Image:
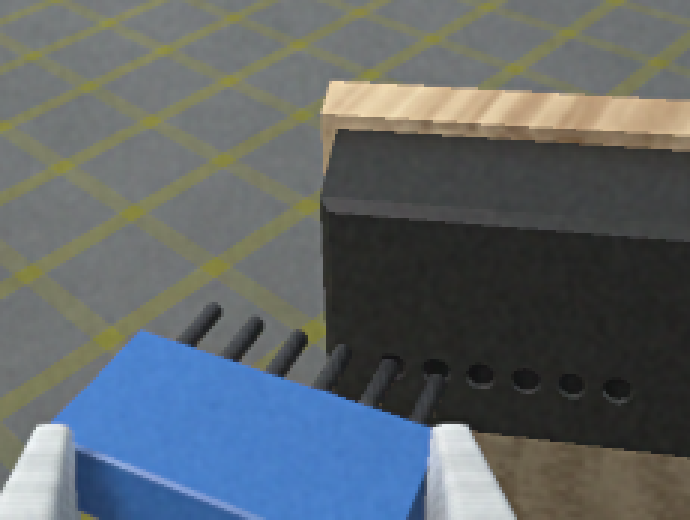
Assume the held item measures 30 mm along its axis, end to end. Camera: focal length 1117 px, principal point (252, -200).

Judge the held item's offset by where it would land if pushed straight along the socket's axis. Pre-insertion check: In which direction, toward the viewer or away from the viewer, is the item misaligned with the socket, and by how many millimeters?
Toward the viewer, 10.0 mm
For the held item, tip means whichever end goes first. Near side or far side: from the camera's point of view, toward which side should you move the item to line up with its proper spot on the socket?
Far side
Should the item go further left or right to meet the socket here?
right
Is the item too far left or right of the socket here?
left
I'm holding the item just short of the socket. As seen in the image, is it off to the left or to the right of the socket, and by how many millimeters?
To the left, 20.0 mm
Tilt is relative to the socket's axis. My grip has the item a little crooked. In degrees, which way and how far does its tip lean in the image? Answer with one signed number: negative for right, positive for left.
-12.1°
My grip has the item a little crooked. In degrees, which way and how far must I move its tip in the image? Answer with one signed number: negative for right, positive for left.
12.1°
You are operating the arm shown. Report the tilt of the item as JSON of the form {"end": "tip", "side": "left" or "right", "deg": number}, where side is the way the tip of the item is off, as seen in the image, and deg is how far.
{"end": "tip", "side": "right", "deg": 12.1}
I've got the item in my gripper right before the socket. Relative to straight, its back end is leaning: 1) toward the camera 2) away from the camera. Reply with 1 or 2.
1
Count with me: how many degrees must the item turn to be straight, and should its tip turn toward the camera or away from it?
9.6 degrees, toward the camera.
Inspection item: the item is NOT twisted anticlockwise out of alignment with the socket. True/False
True
